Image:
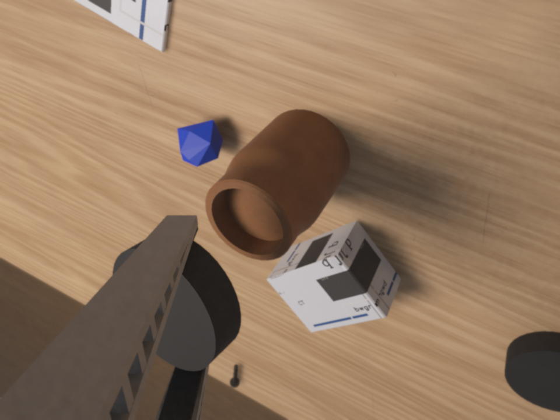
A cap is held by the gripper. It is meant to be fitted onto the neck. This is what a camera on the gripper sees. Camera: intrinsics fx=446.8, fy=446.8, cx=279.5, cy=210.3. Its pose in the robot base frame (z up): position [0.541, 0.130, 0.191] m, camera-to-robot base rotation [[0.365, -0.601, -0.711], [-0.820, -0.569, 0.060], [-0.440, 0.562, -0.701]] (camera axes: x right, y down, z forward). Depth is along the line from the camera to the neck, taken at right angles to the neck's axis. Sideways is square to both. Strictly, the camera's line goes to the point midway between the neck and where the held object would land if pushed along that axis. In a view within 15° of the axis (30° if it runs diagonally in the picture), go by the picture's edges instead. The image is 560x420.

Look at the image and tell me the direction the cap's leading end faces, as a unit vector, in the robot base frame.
[-0.10, -0.18, -0.98]
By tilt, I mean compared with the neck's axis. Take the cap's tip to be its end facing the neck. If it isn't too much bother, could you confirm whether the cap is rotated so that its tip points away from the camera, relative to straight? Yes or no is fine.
Yes
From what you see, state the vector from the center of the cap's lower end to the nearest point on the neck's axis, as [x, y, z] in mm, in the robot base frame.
[0.0, 0.0, 0.0]
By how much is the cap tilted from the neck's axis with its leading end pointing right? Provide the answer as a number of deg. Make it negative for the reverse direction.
11
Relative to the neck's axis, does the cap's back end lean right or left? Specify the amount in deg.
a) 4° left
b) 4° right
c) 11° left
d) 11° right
c
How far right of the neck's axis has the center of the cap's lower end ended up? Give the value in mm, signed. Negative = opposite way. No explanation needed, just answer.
0.0
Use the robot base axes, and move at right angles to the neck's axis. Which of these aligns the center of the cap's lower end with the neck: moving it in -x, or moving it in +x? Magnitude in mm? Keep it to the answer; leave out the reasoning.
0.0 mm
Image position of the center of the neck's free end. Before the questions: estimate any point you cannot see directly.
[246, 223]
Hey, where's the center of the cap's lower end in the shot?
[188, 291]
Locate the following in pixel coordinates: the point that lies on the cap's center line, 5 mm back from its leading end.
[178, 298]
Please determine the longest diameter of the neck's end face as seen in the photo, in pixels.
96
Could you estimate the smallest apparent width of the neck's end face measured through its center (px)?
62
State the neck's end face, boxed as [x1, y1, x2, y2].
[205, 182, 289, 260]
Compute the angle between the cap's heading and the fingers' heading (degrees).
31
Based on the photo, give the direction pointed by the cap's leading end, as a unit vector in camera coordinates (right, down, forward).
[0.54, -0.39, 0.74]
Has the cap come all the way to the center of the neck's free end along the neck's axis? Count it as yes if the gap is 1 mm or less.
No
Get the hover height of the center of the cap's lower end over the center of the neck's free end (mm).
42.5
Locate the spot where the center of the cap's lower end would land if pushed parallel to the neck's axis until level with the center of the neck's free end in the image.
[246, 223]
